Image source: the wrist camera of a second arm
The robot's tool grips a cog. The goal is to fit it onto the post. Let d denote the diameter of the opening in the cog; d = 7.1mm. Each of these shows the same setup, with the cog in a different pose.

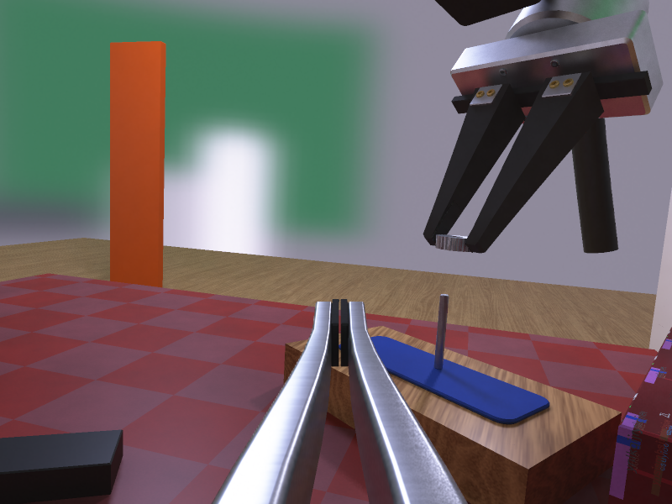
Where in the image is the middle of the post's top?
[444, 294]
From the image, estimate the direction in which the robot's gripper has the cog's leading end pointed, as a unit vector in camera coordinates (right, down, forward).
[-0.07, 0.99, 0.12]

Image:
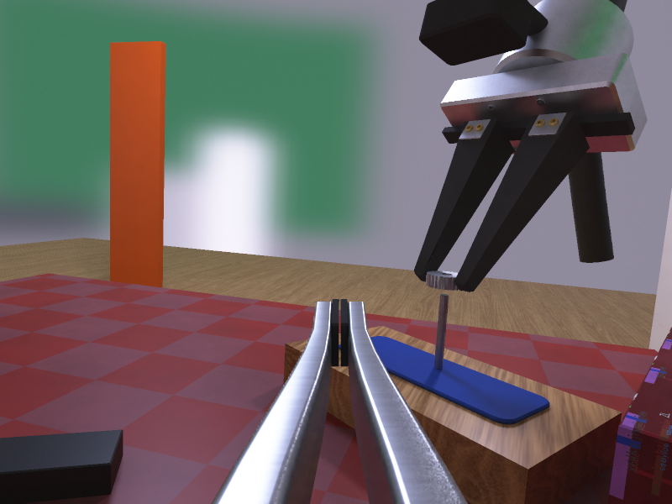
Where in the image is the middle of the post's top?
[444, 294]
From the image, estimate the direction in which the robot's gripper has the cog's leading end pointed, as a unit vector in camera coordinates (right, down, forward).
[-0.06, 0.99, 0.12]

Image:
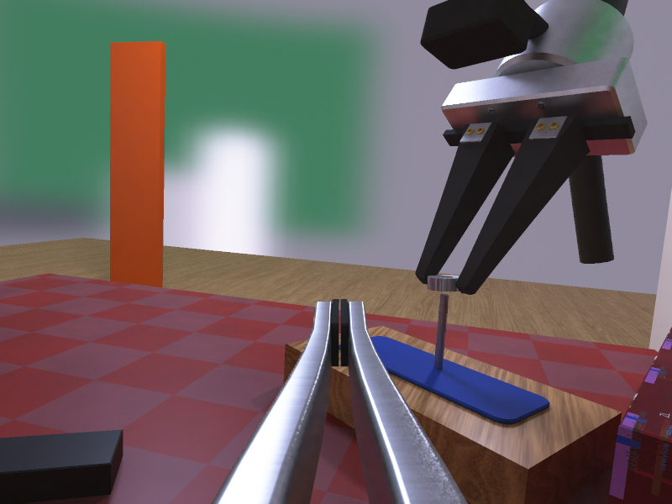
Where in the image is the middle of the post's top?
[444, 294]
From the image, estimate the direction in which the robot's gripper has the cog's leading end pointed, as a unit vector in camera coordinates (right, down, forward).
[0.00, 1.00, 0.05]

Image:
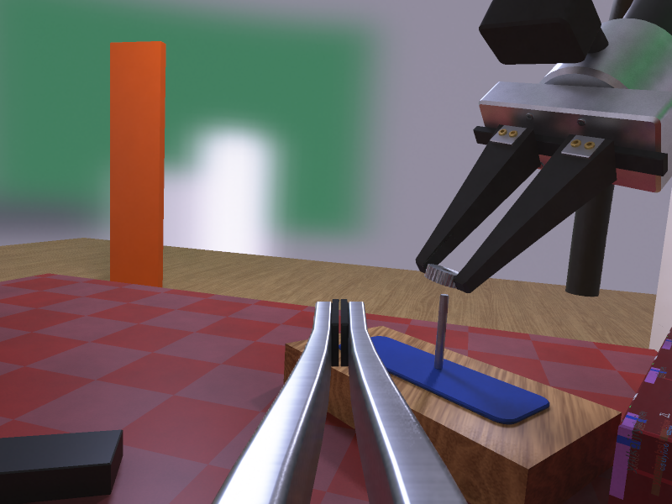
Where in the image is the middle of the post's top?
[444, 294]
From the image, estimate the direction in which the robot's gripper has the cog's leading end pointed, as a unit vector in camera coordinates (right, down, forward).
[-0.29, 0.94, 0.16]

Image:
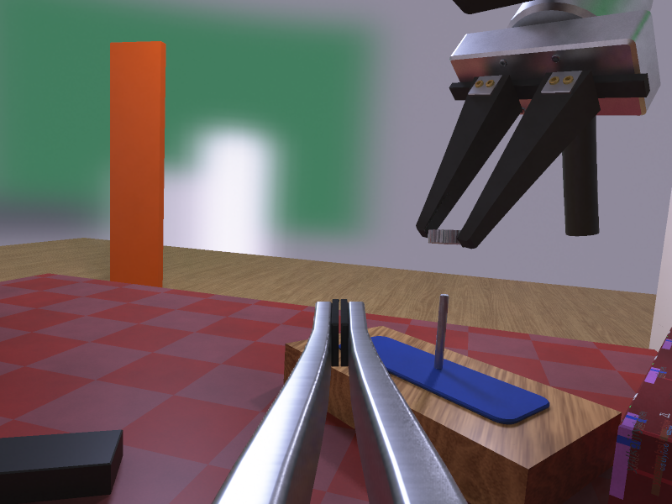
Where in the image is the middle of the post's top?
[444, 294]
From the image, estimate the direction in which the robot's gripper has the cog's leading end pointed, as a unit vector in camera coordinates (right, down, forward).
[-0.05, 1.00, -0.02]

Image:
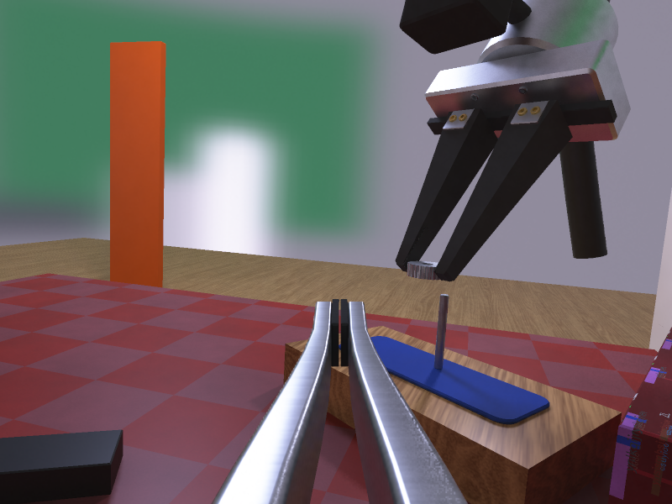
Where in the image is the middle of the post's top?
[444, 294]
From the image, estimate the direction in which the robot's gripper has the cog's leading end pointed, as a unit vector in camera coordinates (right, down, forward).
[-0.06, 0.99, 0.12]

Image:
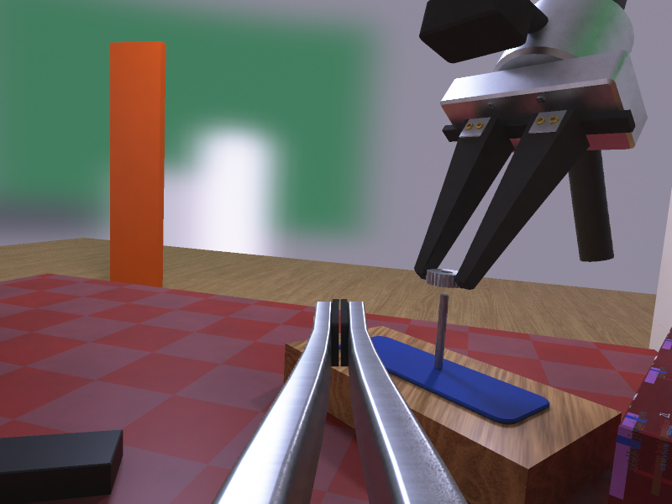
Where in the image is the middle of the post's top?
[444, 294]
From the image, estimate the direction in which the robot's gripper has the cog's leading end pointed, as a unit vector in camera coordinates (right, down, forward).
[-0.06, 0.99, 0.12]

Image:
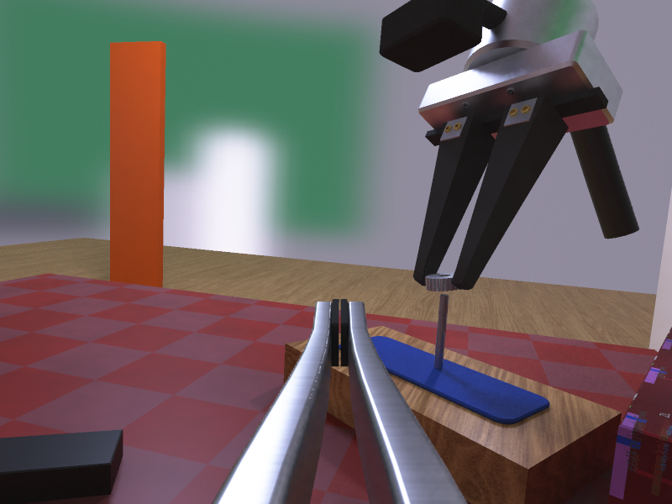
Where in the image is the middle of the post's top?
[444, 294]
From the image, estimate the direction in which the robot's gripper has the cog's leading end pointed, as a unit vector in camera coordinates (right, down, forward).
[0.11, 0.99, 0.09]
